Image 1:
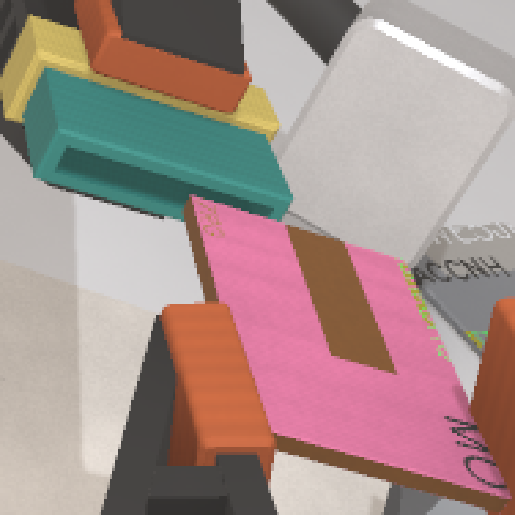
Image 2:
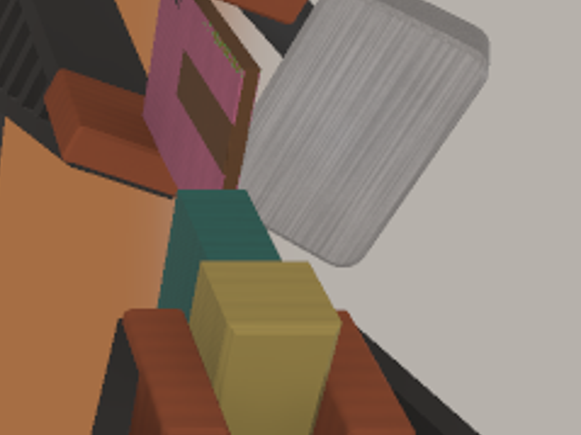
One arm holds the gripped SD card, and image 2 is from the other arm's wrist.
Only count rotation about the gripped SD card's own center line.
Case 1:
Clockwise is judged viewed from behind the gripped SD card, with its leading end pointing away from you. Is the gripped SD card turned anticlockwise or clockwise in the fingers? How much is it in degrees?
20° clockwise
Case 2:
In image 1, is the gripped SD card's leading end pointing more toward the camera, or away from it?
away
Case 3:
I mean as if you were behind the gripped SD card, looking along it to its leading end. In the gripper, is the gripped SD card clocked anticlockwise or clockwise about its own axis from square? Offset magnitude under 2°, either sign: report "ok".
clockwise
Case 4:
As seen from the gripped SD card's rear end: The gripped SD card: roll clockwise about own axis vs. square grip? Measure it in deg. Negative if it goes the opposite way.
20
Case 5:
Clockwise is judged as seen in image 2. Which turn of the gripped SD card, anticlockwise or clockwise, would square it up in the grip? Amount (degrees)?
20° clockwise
